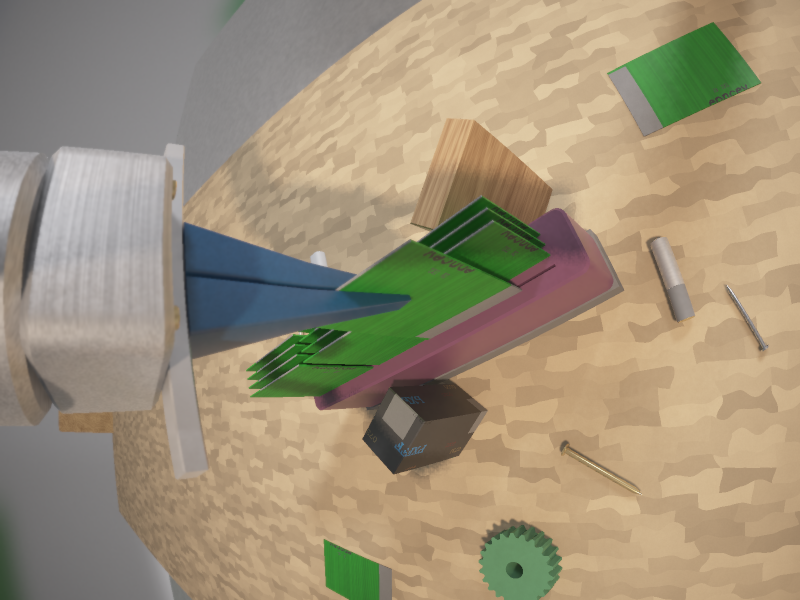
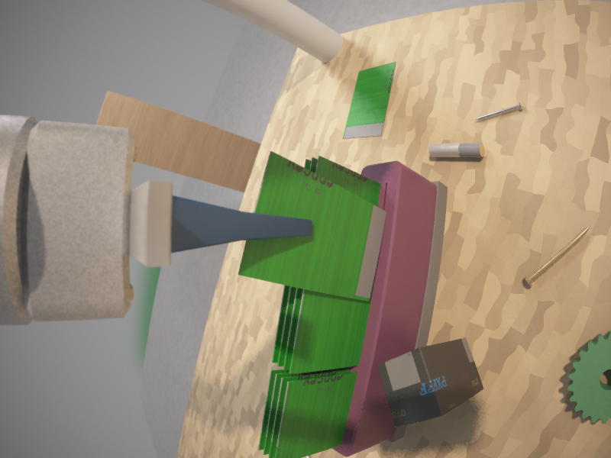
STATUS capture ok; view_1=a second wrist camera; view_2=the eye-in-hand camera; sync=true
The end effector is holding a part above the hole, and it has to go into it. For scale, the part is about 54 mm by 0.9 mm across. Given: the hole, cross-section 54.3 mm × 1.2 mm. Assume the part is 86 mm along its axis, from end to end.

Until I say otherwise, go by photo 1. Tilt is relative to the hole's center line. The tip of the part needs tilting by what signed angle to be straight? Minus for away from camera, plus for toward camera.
+4.6°
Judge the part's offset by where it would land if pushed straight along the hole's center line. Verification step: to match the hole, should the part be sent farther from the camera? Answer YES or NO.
NO
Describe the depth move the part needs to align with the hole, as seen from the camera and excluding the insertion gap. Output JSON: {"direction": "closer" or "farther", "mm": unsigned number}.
{"direction": "closer", "mm": 13.0}
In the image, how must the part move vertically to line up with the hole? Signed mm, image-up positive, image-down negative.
+13.3 mm
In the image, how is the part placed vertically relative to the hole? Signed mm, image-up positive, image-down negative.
-13.3 mm
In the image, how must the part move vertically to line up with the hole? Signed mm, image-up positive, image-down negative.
+13.3 mm
